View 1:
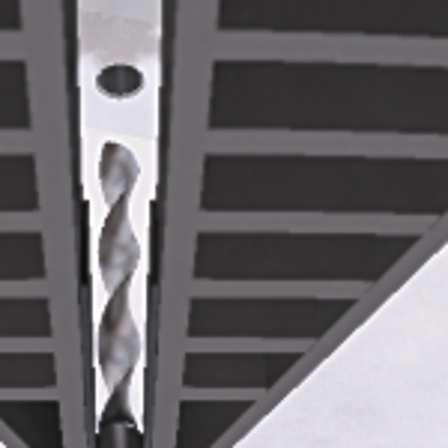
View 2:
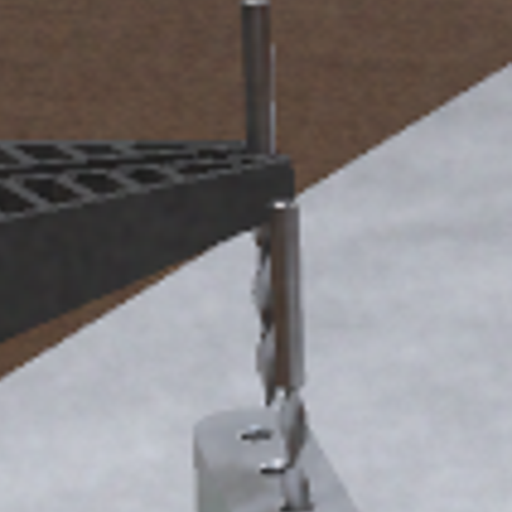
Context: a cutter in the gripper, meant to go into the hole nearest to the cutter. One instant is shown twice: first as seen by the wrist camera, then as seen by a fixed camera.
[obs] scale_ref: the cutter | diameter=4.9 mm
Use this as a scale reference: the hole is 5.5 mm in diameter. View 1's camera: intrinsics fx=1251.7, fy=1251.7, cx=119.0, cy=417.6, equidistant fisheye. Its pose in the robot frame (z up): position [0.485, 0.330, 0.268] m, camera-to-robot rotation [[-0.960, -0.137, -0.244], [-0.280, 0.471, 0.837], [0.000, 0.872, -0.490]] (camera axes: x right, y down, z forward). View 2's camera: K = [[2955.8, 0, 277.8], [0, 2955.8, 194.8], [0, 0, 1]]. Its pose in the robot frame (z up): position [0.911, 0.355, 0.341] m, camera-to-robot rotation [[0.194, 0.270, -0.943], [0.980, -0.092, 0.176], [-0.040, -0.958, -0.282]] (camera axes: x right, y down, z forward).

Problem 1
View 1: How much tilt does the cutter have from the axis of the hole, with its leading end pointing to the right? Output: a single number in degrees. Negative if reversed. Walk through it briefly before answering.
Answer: Leading end at (119, 151)
30 mm back along its center line: (119, 364)
If it were straight, that would be at (119, 364)
The difference has a component of 0.1 px to the left
At about 9.45 px/mm, that's 0.1 / 9.45 = 0.0 mm
Its back end leans asin(0.0 / 30) = 0° that way
Answer: 0
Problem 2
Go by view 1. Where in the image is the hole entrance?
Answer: (120, 82)
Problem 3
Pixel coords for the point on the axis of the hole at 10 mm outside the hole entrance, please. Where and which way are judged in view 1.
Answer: (120, 140)
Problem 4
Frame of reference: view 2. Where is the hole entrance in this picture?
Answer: (275, 469)
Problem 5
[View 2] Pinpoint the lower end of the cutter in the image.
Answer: (271, 403)
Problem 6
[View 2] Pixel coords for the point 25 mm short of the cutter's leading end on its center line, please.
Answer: (265, 261)
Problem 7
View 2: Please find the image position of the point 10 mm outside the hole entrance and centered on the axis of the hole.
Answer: (273, 413)
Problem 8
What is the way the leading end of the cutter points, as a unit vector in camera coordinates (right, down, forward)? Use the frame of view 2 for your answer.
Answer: [0.04, 0.96, 0.28]
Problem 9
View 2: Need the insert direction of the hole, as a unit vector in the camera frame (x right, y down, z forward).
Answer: [0.04, 0.96, 0.28]
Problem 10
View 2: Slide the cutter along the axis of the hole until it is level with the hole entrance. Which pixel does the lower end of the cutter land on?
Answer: (274, 469)
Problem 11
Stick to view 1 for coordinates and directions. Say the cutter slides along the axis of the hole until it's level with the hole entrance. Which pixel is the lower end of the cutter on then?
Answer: (119, 80)
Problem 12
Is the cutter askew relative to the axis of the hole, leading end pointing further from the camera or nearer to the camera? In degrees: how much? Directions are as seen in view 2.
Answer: 0°
